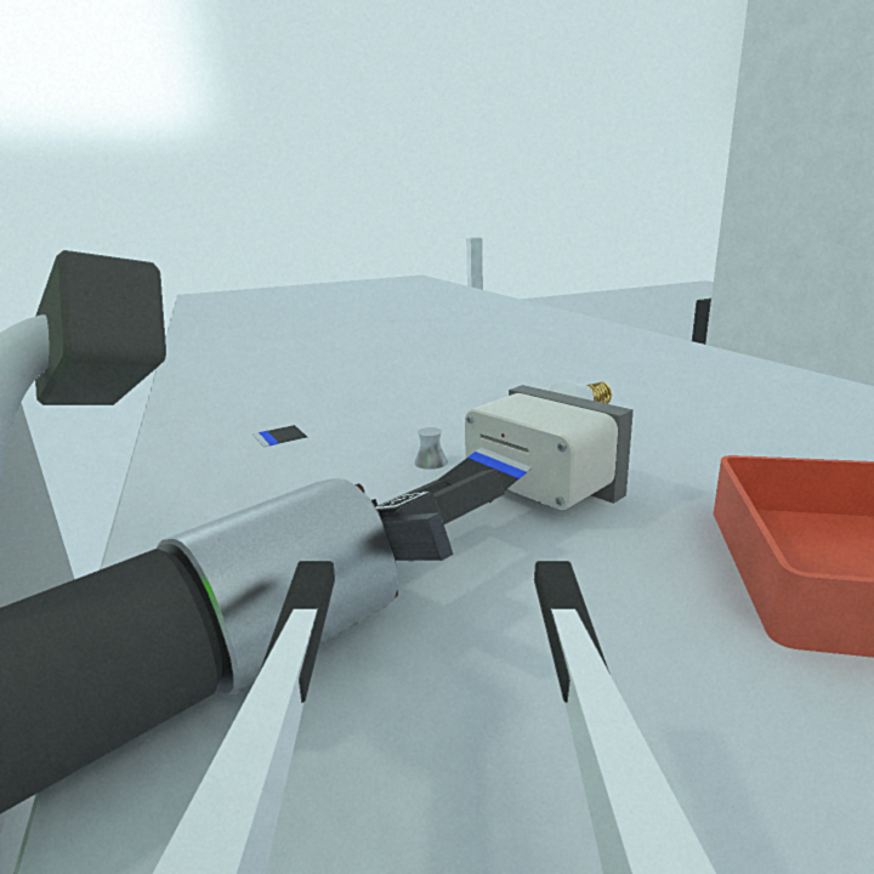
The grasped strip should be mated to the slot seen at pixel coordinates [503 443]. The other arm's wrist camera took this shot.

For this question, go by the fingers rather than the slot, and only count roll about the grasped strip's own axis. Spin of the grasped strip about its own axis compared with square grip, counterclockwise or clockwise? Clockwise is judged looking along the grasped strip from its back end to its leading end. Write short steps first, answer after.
Across its leading end, its midline runs from [481, 448] to [531, 467]
Square in the fingers, that would run from [485, 460] to [527, 454]
So it's rolled about 28° clockwise
Final answer: clockwise
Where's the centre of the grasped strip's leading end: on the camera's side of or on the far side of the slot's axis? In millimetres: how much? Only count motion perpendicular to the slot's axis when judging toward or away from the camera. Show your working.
Leading end at [505, 457], slot at [503, 443]
Gap along the axis ≈ 12.1 mm
Pushed straight in, it lands at [522, 450]
Its miss has a component of 14.6 px towards the camera
Scale that way ≈ 1.49 px/mm
Offset = 14.6 / 1.49 = 9.8 mm
Final answer: 9.8 mm to the camera's side
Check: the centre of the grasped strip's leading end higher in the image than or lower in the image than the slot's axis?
lower
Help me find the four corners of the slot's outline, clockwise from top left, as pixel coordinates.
[480, 433], [528, 449], [527, 453], [480, 437]
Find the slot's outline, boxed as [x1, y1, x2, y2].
[480, 433, 528, 453]
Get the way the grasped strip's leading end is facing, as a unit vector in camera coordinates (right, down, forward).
[0.68, -0.45, 0.59]
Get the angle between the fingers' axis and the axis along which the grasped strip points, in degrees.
11
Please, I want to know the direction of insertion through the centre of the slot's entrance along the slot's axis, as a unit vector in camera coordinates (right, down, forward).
[0.73, -0.27, 0.63]
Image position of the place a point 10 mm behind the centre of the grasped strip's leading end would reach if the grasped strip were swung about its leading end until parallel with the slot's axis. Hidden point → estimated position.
[490, 464]
